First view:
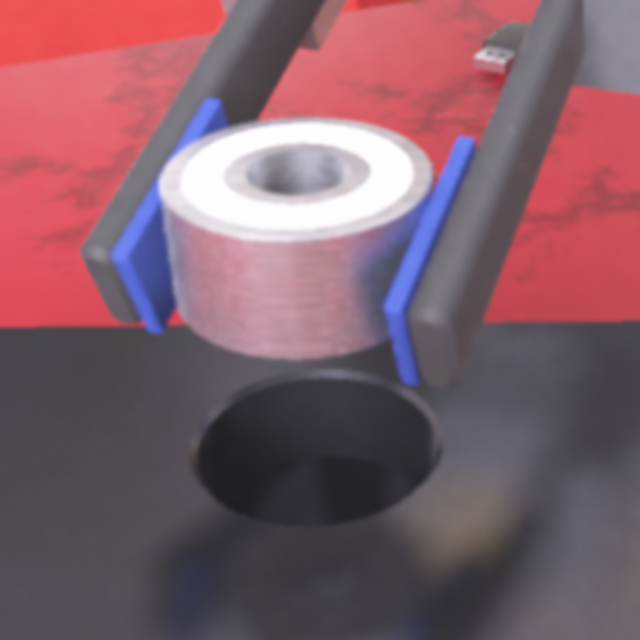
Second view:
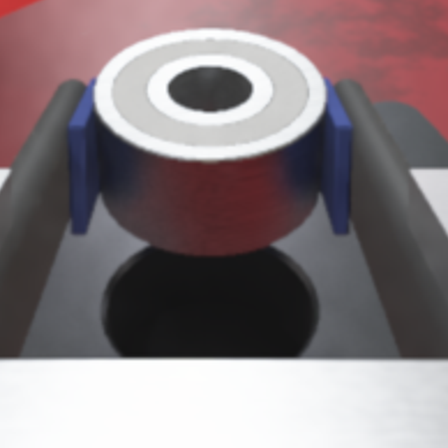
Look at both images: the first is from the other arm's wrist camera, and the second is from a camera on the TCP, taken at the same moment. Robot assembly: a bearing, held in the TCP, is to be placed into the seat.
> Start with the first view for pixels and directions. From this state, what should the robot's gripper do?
It's lined up and straight, so push it straight in.
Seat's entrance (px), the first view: (317, 441)
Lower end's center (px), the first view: (306, 286)
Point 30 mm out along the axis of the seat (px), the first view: (304, 262)
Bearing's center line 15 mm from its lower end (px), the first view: (298, 185)
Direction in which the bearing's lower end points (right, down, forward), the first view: [-0.01, 0.82, 0.58]
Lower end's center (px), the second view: (210, 179)
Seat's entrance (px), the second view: (210, 304)
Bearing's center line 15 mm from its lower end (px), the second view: (210, 98)
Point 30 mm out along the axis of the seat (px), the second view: (210, 160)
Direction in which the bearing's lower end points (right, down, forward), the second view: [0.00, 0.85, 0.52]
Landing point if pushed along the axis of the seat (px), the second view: (210, 304)
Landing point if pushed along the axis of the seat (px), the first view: (317, 441)
